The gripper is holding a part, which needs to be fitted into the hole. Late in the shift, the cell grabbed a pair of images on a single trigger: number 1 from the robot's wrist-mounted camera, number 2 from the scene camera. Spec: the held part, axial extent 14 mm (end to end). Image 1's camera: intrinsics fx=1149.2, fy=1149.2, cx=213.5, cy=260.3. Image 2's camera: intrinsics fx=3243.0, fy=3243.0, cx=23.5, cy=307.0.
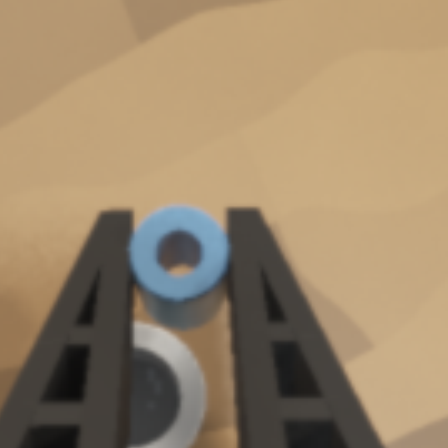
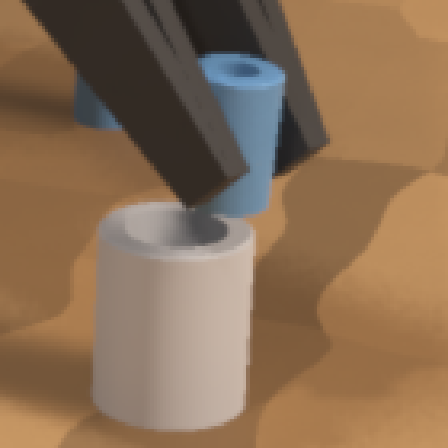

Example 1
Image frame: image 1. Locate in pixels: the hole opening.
(130, 397)
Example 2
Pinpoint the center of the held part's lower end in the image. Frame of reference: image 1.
(182, 286)
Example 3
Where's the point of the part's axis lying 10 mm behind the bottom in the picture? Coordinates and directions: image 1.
(180, 263)
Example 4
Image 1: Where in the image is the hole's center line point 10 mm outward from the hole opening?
(127, 388)
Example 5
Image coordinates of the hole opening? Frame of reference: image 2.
(176, 228)
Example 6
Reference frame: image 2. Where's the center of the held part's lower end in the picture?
(222, 199)
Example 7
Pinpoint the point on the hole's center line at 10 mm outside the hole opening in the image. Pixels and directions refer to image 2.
(180, 139)
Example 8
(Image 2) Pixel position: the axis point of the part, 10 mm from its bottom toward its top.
(233, 107)
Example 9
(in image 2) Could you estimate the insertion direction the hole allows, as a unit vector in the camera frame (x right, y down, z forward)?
[-0.03, 0.92, 0.39]
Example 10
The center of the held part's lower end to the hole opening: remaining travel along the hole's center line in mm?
7.8 mm
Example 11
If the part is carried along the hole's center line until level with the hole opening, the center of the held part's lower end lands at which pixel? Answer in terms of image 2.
(218, 270)
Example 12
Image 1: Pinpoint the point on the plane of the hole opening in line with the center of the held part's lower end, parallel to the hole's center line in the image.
(182, 298)
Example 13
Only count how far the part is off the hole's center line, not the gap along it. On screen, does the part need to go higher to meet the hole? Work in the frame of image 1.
No
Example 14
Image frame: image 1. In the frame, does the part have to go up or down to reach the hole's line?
It has to go down in the frame.
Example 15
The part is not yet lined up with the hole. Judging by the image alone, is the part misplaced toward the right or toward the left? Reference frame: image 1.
Toward the right
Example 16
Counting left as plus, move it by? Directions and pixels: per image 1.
5.6 mm
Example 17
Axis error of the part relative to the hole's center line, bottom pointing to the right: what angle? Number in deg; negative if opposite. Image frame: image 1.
2.0
